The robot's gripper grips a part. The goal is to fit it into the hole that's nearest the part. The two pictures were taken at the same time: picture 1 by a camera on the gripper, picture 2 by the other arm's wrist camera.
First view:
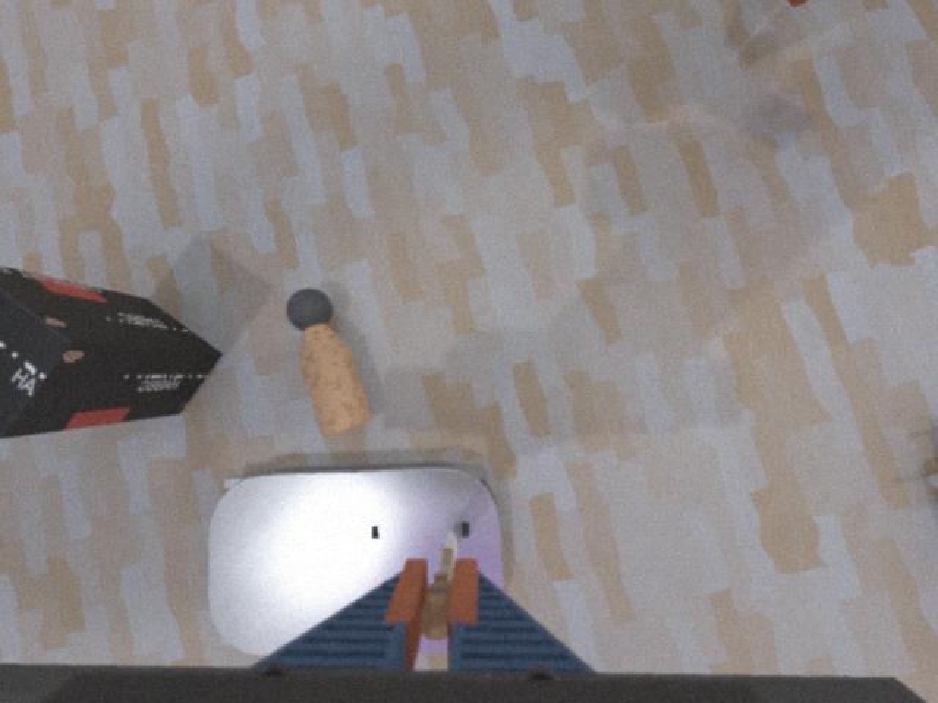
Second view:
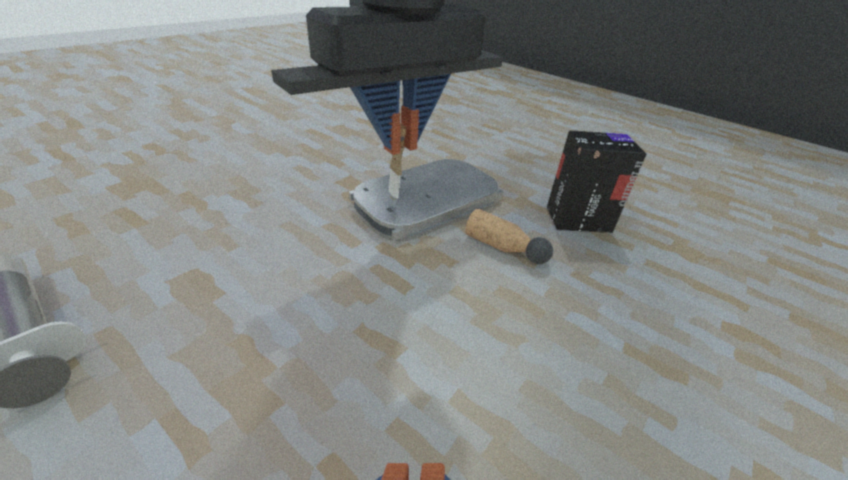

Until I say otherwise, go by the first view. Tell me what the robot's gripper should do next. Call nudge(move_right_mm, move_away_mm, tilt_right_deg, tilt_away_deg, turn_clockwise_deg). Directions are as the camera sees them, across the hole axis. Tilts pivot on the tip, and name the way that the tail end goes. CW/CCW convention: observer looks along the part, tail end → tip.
nudge(3.6, -3.5, 1, 6, -2)
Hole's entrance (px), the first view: [465, 529]
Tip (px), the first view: [453, 538]
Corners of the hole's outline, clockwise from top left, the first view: [460, 522], [469, 522], [470, 537], [461, 537]
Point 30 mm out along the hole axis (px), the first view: [461, 571]
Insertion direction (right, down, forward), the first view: [0.05, 0.09, 0.99]
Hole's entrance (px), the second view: [389, 209]
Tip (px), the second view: [392, 205]
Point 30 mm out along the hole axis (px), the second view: [390, 169]
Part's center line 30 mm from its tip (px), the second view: [395, 167]
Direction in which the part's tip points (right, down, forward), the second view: [-0.14, 0.73, 0.66]
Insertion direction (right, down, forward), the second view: [-0.08, 0.79, 0.61]
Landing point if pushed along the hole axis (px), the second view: [392, 206]
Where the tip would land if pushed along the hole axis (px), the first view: [454, 538]

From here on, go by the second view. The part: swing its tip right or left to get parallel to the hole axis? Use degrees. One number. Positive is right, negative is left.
3

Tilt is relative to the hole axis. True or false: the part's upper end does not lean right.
false
